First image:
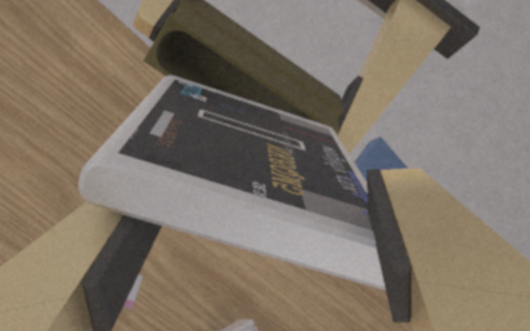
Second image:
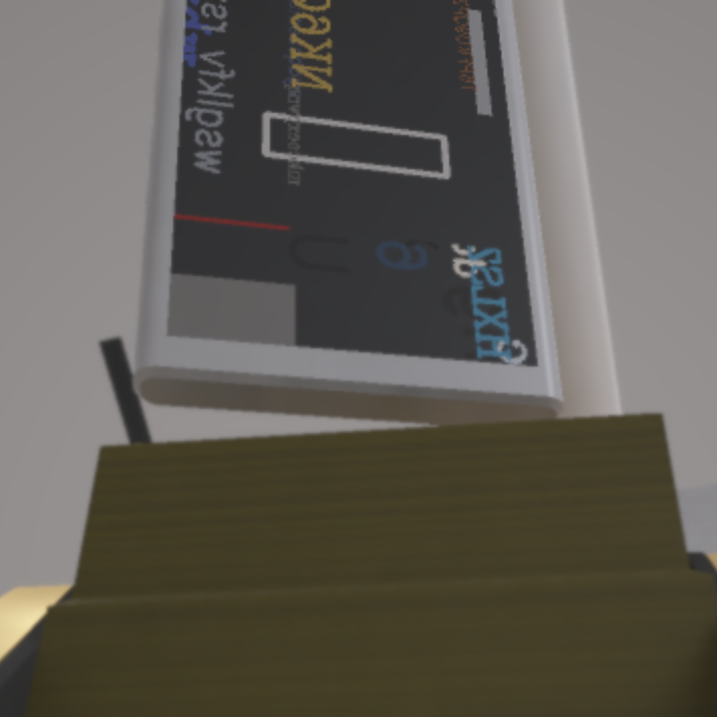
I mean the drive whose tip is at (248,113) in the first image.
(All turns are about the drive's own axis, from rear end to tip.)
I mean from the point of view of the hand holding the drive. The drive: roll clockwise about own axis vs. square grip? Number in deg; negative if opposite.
22.9

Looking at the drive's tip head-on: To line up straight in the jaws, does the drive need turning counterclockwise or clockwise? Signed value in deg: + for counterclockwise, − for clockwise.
-22.9
